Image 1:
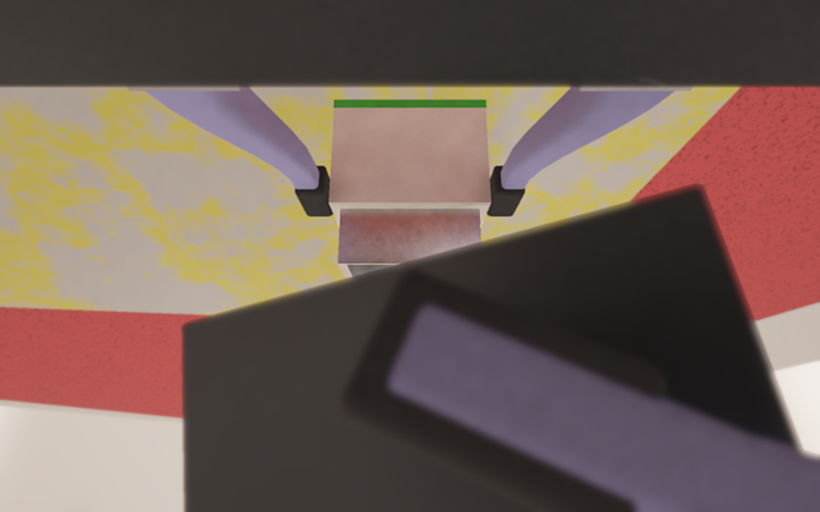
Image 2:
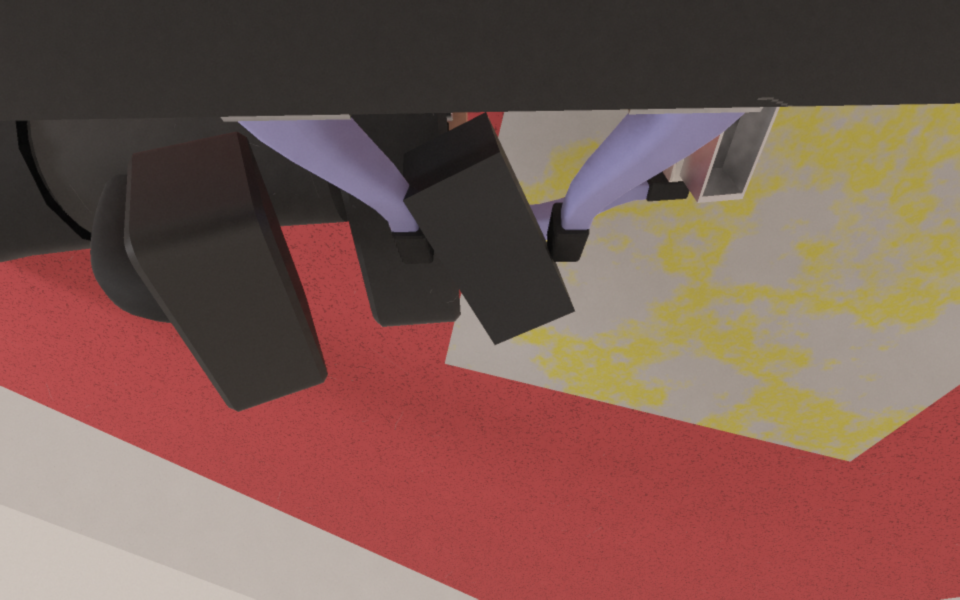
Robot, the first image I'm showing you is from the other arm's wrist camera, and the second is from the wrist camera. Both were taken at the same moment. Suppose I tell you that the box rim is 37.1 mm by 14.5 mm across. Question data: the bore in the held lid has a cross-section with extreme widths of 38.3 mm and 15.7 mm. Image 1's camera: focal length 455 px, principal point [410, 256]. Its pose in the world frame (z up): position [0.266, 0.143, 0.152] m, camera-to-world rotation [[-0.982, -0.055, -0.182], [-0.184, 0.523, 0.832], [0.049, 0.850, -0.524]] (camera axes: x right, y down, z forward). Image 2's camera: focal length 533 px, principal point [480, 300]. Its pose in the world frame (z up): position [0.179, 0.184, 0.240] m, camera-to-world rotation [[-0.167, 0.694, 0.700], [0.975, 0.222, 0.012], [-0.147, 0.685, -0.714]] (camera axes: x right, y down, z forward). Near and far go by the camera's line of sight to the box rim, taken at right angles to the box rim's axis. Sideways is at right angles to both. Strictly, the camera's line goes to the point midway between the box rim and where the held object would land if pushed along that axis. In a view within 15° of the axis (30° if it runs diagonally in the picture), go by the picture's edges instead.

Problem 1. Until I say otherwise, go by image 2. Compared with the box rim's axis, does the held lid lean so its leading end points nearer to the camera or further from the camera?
further

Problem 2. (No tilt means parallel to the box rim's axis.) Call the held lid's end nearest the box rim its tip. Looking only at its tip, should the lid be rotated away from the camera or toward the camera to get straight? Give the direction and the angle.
Toward the camera, 8°

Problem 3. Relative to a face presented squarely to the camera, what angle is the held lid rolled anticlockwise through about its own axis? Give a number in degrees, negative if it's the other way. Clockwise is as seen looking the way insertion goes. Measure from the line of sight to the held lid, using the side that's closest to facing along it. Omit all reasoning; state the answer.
13

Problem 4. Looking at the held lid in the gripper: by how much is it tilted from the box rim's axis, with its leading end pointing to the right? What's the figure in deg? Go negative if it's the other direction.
-4

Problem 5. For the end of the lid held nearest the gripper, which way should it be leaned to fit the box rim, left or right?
left

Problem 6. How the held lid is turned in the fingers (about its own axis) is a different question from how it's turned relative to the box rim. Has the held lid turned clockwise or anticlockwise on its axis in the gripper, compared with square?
anticlockwise

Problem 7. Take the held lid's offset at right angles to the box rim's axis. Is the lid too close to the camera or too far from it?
Too close

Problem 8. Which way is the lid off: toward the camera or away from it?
Toward the camera, 41.5 mm.

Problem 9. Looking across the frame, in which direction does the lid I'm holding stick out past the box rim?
To the left.

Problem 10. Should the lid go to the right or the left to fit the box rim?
It should go to the right.

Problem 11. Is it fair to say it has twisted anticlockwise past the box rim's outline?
Yes

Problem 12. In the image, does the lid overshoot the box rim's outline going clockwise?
No.
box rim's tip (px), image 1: [410, 270]
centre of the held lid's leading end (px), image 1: [433, 286]
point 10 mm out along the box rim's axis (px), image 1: [410, 307]
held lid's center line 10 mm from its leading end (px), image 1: [452, 391]
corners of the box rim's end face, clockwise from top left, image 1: [337, 263], [482, 263], [474, 277], [345, 277]
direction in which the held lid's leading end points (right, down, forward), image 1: [-0.16, -0.94, 0.29]
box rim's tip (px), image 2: [739, 147]
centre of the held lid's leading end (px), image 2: [484, 209]
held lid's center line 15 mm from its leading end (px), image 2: [492, 241]
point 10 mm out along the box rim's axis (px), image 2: [756, 166]
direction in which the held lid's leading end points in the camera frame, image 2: [-0.10, -0.60, 0.79]
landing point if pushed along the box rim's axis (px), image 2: [475, 161]
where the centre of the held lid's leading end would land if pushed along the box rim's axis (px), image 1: [430, 96]

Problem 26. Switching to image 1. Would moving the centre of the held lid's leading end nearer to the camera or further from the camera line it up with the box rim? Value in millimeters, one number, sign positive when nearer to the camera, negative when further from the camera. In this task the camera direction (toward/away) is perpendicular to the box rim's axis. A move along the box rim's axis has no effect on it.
-75.9
